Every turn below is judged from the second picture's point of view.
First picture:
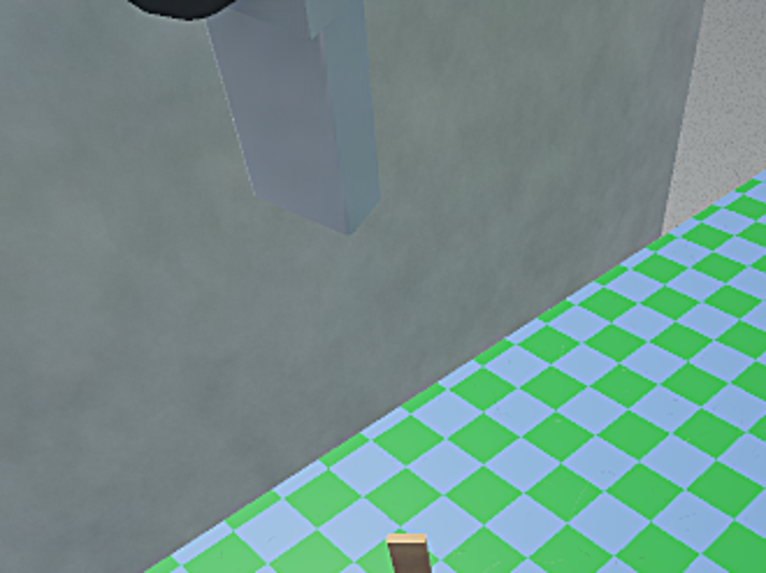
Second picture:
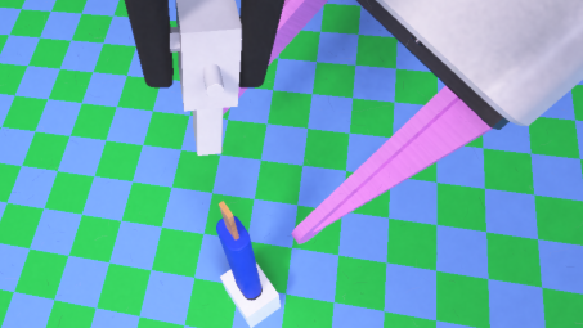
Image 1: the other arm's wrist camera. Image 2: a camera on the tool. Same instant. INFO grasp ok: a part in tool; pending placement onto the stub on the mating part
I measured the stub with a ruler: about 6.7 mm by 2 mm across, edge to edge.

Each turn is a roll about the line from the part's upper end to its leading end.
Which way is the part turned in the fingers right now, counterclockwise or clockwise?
Counterclockwise
